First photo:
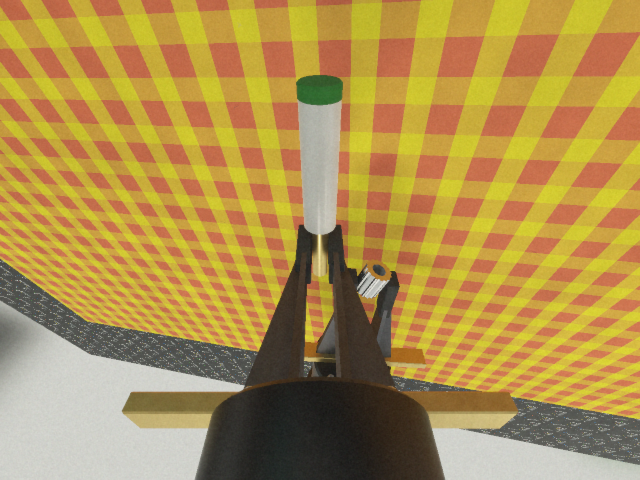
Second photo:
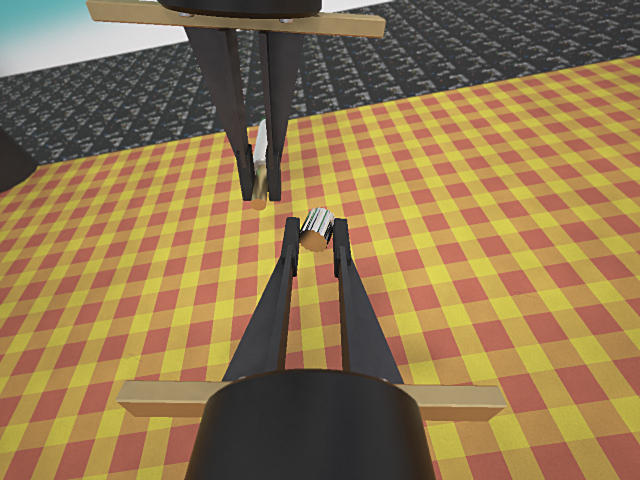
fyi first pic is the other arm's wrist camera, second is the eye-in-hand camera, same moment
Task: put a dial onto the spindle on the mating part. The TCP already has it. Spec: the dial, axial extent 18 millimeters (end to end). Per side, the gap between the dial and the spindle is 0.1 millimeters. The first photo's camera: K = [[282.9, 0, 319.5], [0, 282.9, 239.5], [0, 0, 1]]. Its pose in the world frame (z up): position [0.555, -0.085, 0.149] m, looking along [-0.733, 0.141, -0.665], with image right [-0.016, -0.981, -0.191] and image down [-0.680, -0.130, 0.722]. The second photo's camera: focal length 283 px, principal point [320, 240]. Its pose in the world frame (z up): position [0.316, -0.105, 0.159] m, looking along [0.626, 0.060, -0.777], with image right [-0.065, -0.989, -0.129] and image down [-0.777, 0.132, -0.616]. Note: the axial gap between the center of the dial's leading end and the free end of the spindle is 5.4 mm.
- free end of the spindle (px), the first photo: [320, 270]
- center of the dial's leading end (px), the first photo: [379, 270]
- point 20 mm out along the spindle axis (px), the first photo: [320, 292]
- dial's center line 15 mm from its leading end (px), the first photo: [367, 284]
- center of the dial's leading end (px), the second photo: [322, 219]
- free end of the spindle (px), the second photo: [258, 204]
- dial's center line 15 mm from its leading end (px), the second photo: [313, 237]
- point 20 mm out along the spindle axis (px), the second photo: [254, 231]
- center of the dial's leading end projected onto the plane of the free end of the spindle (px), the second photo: [321, 212]
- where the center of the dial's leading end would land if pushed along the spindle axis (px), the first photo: [380, 263]
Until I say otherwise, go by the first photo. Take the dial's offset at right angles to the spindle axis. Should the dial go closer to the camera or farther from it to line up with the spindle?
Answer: Closer
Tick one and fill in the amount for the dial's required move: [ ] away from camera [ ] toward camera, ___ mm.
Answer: Toward camera, 10.5 mm
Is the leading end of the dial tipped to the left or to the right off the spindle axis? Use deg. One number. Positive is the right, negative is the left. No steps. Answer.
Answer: 20
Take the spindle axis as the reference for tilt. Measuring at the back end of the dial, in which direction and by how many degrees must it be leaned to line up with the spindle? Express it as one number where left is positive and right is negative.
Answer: -20°
